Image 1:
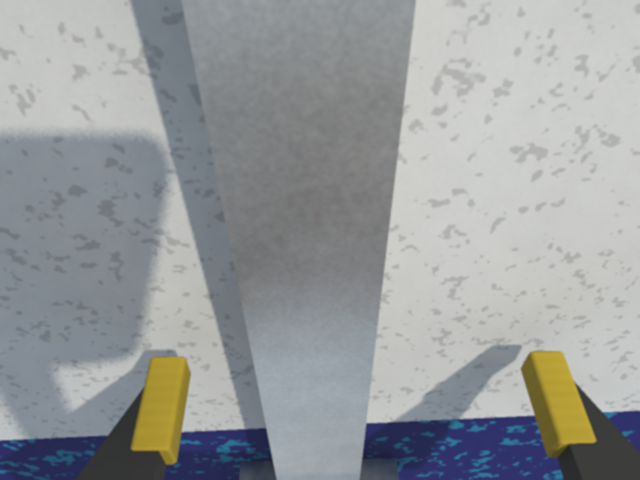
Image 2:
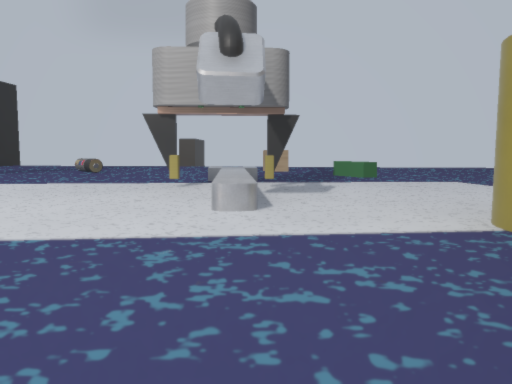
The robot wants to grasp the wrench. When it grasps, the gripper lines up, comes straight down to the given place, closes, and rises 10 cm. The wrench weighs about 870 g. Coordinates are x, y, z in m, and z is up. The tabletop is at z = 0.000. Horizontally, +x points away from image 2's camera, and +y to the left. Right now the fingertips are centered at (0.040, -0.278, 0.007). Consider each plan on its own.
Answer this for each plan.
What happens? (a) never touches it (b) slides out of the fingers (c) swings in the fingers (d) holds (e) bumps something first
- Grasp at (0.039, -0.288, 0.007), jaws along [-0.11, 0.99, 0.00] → d
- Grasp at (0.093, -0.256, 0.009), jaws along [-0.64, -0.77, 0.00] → e
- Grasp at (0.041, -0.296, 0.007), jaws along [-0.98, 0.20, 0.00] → e
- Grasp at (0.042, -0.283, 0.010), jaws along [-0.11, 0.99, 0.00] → d
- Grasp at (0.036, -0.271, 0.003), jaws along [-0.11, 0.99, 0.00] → d
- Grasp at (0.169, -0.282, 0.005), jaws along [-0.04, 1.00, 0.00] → c
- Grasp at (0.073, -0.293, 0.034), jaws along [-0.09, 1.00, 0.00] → a
